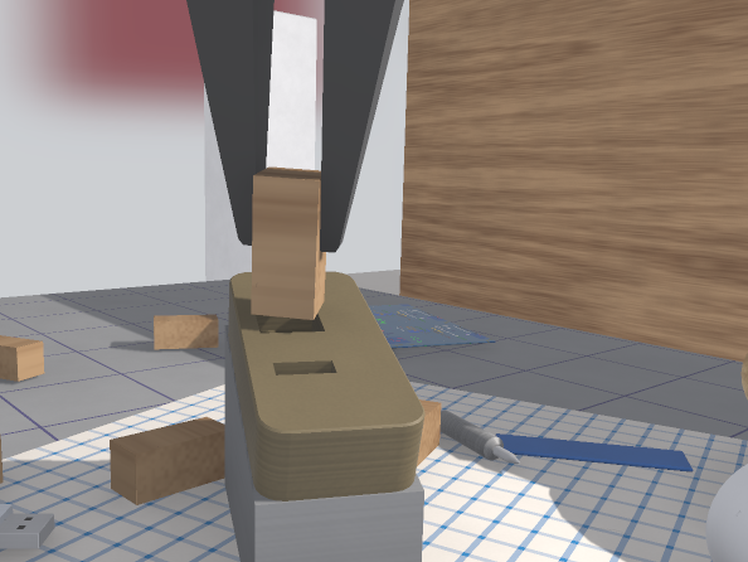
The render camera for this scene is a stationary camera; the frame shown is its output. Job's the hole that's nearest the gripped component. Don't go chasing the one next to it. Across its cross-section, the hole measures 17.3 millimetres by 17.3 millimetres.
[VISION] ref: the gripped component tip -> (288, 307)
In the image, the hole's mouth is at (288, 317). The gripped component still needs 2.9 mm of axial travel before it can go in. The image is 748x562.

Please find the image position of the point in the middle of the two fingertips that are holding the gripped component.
(290, 247)
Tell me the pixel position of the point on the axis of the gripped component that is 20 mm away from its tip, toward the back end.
(291, 235)
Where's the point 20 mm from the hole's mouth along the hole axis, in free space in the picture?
(292, 249)
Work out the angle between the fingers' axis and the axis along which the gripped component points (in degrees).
0
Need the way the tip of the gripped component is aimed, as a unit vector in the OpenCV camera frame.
[-0.06, 0.95, 0.31]
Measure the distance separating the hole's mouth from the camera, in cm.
20.8 cm
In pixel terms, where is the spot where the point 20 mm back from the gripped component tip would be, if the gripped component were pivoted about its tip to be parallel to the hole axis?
(293, 238)
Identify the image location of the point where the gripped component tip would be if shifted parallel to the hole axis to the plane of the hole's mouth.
(288, 317)
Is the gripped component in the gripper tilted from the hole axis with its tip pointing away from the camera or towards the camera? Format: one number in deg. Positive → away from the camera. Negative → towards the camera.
-8
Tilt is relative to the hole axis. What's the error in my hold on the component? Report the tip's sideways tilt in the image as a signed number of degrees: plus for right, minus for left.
2°
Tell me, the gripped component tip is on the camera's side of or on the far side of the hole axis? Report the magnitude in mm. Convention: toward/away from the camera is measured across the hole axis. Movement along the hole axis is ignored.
0.1 mm to the camera's side
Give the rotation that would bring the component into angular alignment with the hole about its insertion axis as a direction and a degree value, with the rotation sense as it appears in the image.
anticlockwise 21 deg
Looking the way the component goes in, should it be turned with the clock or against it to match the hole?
Against it
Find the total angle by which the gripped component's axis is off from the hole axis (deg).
8
